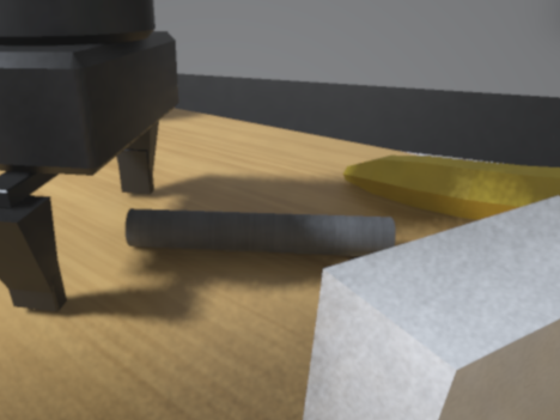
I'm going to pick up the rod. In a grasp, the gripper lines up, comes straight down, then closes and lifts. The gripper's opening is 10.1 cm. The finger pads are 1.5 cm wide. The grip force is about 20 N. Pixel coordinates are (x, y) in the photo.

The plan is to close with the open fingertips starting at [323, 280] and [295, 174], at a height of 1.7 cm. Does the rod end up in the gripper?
No
